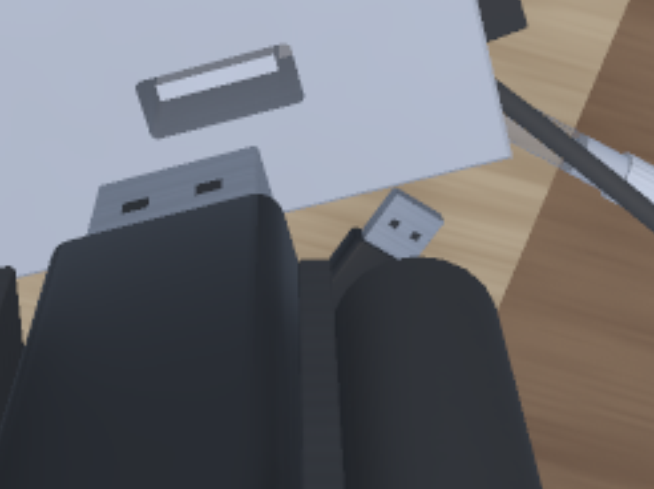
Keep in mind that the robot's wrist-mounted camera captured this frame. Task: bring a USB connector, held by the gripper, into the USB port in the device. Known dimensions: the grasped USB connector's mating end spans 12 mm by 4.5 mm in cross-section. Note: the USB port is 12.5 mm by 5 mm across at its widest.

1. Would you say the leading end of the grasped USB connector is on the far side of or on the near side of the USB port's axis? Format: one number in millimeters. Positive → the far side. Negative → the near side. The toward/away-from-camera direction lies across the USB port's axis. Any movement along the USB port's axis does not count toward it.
4
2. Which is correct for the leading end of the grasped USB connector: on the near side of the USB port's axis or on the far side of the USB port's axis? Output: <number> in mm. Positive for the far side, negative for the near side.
4
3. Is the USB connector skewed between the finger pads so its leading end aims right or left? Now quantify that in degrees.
0.0°
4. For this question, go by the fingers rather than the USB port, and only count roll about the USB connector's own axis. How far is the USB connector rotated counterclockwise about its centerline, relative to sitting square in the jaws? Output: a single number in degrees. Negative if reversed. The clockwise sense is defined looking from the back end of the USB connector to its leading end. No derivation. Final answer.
13.6
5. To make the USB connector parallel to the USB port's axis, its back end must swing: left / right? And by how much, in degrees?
0.0°
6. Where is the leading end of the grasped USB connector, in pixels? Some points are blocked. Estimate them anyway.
[185, 192]
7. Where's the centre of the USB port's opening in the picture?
[219, 92]
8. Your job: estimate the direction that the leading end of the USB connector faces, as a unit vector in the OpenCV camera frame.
[0.09, -0.43, 0.90]
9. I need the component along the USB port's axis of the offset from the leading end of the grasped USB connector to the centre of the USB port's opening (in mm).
12 mm
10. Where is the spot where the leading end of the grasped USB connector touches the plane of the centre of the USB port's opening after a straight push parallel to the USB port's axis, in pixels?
[194, 131]
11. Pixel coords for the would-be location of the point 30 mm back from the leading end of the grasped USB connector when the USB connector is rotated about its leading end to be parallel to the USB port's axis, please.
[156, 407]
